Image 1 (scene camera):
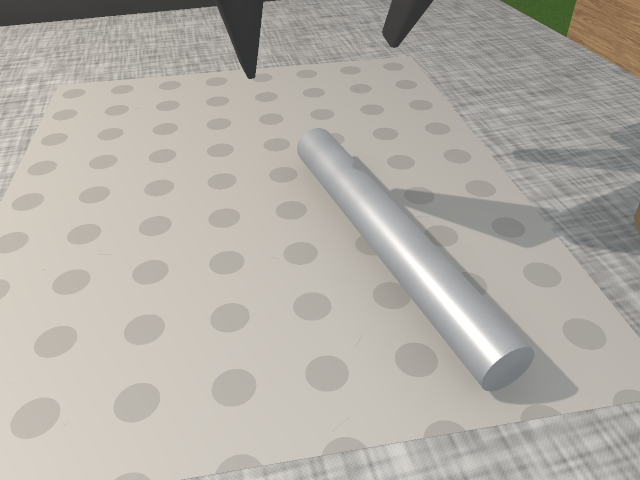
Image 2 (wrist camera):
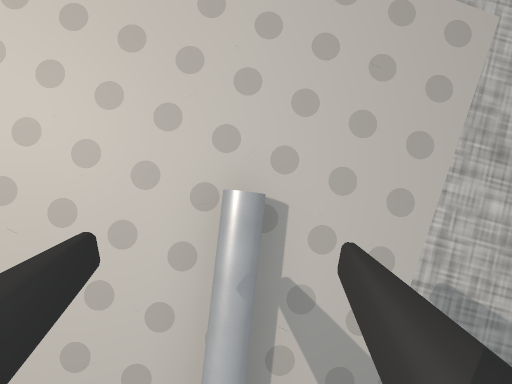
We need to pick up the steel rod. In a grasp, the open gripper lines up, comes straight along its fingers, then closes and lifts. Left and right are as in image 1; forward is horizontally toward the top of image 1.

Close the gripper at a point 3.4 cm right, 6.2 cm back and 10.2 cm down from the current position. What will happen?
A finger hits the table on the way in.
